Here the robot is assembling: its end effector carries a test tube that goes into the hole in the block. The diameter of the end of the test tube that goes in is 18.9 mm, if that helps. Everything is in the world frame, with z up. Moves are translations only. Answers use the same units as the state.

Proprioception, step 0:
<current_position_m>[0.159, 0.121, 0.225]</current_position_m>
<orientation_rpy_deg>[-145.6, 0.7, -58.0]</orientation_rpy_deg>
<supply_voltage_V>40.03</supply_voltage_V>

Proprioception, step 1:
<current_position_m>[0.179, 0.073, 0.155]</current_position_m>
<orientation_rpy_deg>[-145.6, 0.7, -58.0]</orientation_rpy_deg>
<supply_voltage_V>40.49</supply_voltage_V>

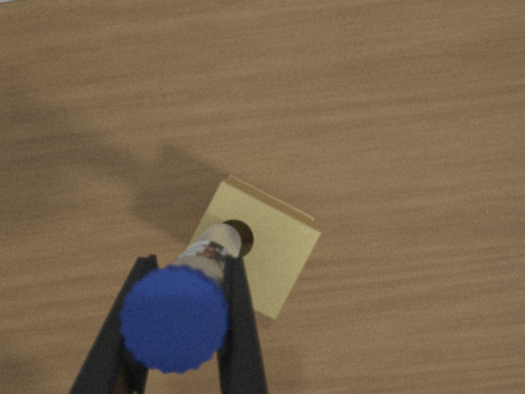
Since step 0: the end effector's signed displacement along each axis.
[0.020, -0.048, -0.070]
